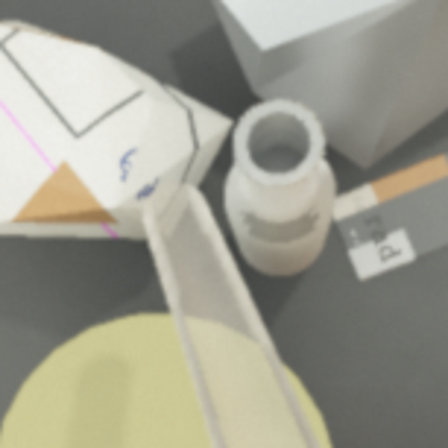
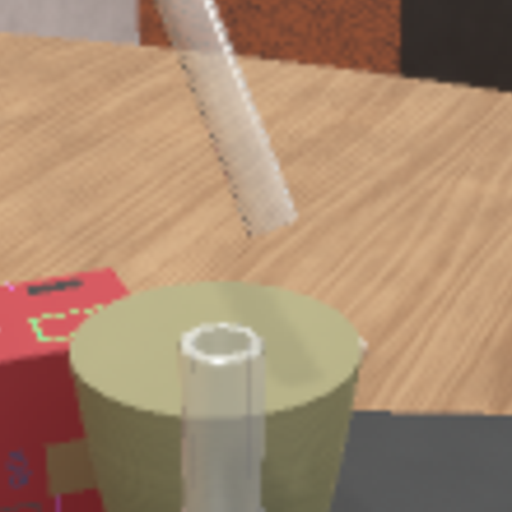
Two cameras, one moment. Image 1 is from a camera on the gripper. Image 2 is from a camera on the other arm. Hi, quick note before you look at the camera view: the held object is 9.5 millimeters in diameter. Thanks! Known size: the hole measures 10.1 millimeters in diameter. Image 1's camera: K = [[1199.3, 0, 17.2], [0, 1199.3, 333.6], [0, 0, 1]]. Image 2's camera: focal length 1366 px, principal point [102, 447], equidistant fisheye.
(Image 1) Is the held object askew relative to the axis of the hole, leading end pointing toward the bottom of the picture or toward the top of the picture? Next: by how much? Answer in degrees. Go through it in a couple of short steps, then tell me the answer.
Leading end at [174, 213]
50 mm back along its center line: [228, 351]
If it were straight, that would be at [133, 156]
The difference has a component of 192.7 px toward the bottom of the picture
At about 9.03 px/mm, that's 192.7 / 9.03 = 21.3 mm
Its back end leans asin(21.3 / 50) = 25° that way, so its leading end points toward the top of the picture
Final answer: 25 deg up
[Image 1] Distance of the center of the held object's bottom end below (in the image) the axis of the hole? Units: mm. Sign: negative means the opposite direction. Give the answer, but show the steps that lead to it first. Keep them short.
Leading end at [174, 213], hole at [278, 143]
Gap along the axis ≈ 13.7 mm
Pushed straight in, it lands at [182, 223]
Its miss has a component of 77.2 px toward the bottom of the picture
Scale that way ≈ 6.24 px/mm
Offset = 77.2 / 6.24 = 12.4 mm
Final answer: 12.4
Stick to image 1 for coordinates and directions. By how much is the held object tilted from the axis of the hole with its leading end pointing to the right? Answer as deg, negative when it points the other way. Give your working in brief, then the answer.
Leading end at [174, 213]
50 mm back along its center line: [228, 351]
If it were straight, that would be at [133, 156]
The difference has a component of 89.3 px to the right
At about 9.11 px/mm, that's 89.3 / 9.11 = 9.8 mm
Its back end leans asin(9.8 / 50) = 11° that way, so its leading end points to the left
Final answer: -11
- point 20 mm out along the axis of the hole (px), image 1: [278, 117]
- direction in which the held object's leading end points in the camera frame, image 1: [0.00, -0.40, 0.92]
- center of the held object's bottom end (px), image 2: [273, 227]
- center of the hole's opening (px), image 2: [221, 341]
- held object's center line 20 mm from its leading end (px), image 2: [232, 122]
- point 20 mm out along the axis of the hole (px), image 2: [219, 233]
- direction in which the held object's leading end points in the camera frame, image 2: [0.36, 0.92, 0.17]
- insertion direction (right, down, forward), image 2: [0.05, 0.85, 0.53]
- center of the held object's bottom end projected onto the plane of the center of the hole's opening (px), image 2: [273, 297]
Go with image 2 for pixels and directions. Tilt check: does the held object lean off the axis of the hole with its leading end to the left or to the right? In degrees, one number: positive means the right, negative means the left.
20
